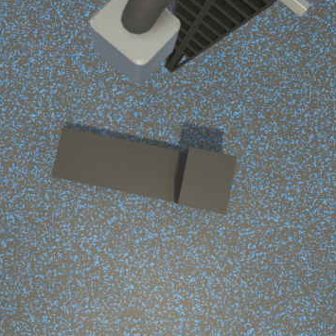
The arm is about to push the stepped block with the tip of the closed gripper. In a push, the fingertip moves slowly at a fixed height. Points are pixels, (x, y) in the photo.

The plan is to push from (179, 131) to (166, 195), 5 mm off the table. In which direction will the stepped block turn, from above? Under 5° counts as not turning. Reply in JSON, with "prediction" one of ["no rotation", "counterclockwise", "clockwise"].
{"prediction": "clockwise"}
